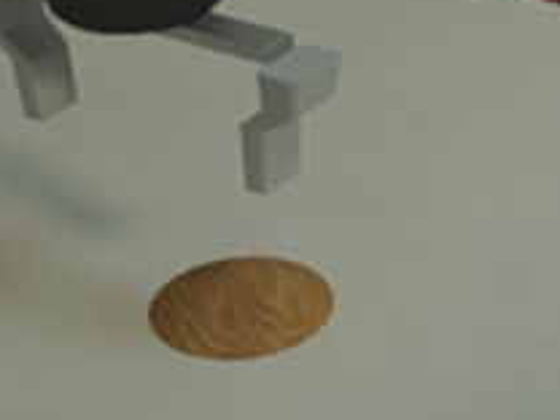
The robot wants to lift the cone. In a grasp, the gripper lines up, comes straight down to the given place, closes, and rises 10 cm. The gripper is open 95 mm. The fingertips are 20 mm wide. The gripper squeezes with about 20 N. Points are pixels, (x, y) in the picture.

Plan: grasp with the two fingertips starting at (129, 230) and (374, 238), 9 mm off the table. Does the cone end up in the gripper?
No
